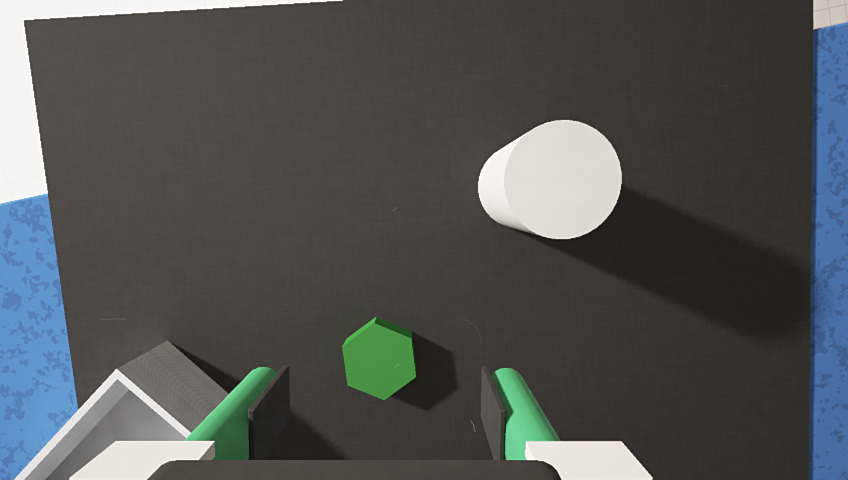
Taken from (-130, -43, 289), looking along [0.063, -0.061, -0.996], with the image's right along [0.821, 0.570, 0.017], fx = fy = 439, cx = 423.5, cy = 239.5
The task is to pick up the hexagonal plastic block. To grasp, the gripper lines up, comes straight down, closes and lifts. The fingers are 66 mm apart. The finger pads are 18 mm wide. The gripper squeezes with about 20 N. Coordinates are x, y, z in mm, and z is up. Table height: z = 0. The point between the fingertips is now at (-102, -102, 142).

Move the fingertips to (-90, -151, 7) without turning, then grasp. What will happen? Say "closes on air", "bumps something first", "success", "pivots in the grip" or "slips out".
success

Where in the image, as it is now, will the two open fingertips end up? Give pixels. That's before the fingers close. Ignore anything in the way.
(322, 371) and (422, 371)

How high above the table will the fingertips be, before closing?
7 mm

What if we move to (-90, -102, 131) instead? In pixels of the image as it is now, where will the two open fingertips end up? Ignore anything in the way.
(324, 394) and (502, 395)

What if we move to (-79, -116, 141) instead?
(324, 455) and (510, 455)

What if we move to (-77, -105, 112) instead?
(355, 397) and (513, 397)

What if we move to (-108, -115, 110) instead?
(282, 374) and (439, 374)

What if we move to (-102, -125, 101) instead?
(287, 391) and (437, 391)

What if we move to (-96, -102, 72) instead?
(339, 337) and (469, 338)
